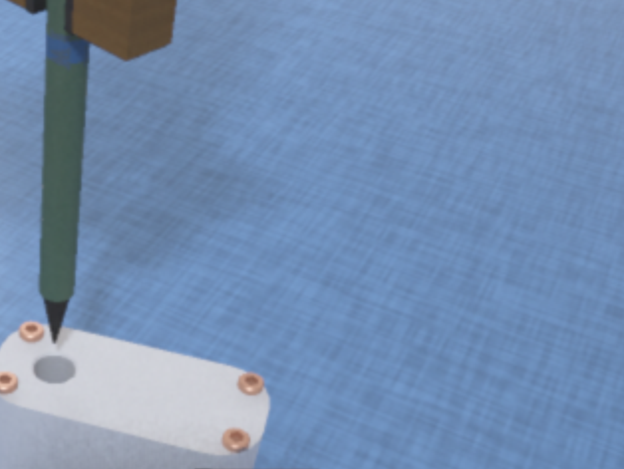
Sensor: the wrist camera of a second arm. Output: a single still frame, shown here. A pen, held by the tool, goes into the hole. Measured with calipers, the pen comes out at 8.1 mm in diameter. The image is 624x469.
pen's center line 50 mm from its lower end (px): [63, 148]
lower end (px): [54, 343]
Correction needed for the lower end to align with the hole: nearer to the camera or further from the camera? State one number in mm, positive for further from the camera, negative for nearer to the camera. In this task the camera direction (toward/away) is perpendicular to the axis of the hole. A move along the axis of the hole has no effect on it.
-1.6
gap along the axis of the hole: 6.3 mm
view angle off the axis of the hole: 48°
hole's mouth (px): [54, 367]
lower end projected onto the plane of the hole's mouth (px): [53, 362]
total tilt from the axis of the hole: 0°
